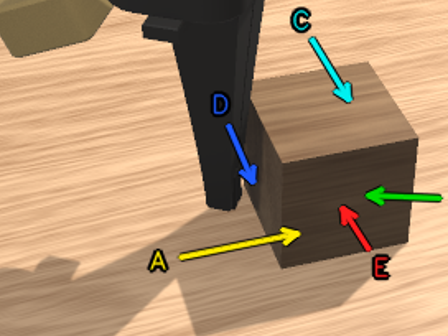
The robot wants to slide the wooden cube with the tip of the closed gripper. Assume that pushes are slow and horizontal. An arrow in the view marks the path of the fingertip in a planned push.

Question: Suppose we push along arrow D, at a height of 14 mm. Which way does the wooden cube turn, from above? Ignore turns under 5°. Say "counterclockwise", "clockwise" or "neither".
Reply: counterclockwise

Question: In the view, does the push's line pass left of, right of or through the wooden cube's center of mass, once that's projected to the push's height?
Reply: Left of it

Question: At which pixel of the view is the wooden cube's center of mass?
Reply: [325, 163]

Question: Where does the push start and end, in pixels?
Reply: From [228, 126] to [252, 181]
